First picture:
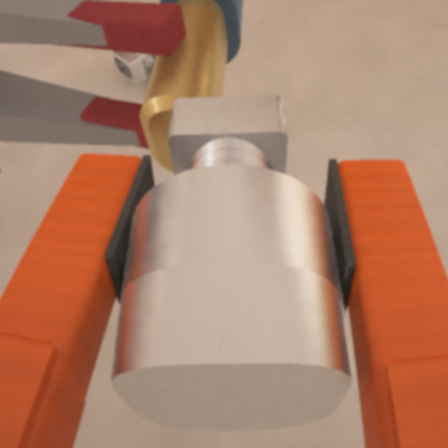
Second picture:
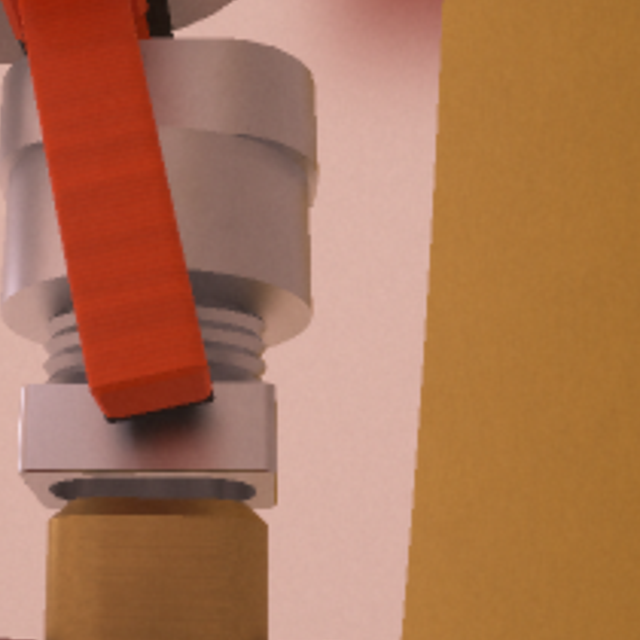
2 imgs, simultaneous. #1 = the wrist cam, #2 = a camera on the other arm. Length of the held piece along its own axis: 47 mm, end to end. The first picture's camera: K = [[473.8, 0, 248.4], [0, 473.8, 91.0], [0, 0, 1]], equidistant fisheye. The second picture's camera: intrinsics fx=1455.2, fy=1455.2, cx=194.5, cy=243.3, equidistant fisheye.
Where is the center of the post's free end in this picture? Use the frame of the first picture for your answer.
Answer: (178, 144)

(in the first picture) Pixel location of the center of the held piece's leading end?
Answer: (230, 150)

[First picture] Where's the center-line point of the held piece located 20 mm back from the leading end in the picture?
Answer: (231, 240)

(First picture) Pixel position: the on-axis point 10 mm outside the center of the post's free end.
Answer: (172, 183)

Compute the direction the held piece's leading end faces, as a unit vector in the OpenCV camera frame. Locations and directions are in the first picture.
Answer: [-0.03, -0.62, 0.78]

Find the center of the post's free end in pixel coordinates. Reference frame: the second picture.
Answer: (158, 506)

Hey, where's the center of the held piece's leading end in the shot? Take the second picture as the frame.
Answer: (152, 492)

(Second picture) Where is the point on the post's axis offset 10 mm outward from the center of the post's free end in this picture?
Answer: (159, 407)

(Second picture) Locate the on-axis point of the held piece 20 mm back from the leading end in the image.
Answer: (155, 313)

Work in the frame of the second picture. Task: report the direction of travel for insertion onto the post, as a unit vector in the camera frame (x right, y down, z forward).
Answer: [-0.01, 0.94, -0.33]

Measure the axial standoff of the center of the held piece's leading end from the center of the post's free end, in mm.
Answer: 3.1

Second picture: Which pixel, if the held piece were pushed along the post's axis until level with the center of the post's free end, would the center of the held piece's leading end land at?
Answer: (152, 521)

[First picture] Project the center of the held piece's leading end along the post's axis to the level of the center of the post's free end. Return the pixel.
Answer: (231, 139)

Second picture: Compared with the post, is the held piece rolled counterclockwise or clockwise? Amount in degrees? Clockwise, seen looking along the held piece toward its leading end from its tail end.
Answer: 5° clockwise

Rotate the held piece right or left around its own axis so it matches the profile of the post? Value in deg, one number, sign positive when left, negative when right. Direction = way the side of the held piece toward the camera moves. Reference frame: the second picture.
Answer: -5

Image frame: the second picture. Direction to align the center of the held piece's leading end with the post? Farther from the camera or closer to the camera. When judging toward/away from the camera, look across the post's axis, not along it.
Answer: closer

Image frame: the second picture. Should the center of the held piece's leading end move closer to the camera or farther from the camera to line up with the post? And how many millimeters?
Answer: 10.4 mm closer

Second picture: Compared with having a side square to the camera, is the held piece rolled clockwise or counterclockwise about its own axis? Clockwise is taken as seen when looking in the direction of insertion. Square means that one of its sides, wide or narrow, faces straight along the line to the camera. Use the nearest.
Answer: clockwise

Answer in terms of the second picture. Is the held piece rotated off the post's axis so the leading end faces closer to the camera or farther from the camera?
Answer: closer

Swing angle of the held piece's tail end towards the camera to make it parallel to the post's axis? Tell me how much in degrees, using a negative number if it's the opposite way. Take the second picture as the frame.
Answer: 3

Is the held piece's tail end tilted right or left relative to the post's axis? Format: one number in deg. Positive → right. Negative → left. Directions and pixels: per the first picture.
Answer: 3

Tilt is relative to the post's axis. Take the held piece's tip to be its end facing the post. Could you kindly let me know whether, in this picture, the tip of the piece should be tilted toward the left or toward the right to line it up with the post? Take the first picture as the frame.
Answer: The tip should be tilted toward the right.
